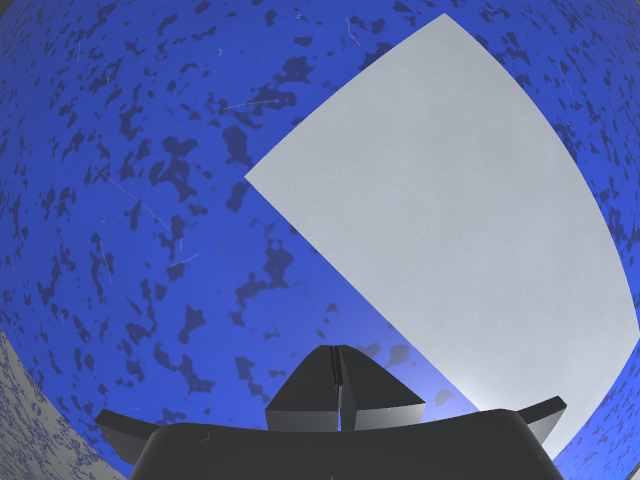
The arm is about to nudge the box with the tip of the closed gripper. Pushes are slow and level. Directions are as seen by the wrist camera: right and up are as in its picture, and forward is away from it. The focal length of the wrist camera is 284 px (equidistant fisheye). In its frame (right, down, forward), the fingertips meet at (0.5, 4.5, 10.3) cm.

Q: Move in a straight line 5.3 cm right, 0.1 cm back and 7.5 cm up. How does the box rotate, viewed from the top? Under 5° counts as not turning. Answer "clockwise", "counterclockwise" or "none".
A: clockwise

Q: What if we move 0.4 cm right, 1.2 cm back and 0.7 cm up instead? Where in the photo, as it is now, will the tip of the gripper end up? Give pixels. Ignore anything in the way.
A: (347, 353)
